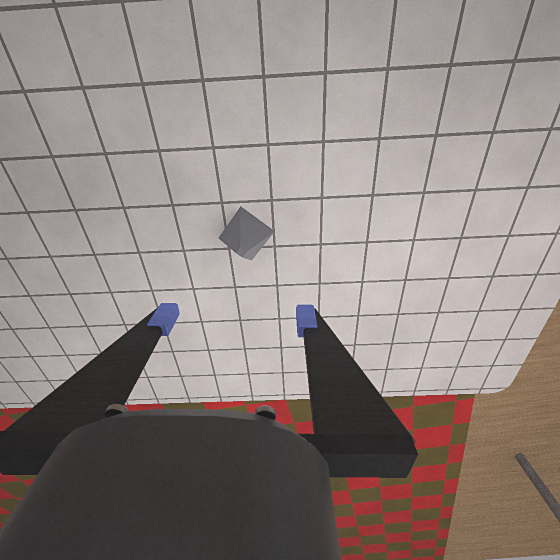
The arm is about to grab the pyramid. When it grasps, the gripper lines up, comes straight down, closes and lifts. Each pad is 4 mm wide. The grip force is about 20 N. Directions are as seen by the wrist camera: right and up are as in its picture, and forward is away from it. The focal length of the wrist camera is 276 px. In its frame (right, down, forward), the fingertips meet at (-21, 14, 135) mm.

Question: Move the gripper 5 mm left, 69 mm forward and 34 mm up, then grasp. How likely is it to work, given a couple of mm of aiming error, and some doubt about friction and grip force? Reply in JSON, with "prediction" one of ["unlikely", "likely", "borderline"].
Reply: {"prediction": "unlikely"}
